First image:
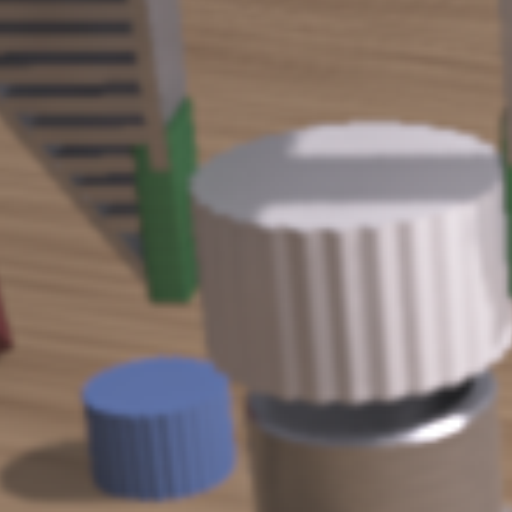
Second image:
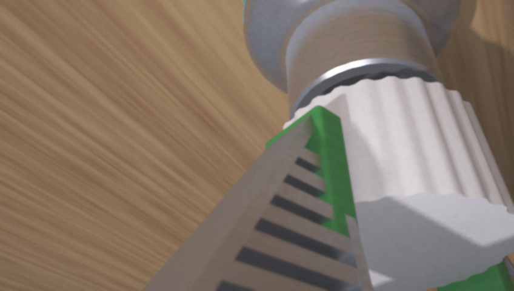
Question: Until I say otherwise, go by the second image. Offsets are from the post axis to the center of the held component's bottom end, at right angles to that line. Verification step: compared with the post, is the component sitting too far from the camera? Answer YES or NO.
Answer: YES
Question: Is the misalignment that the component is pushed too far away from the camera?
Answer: Yes
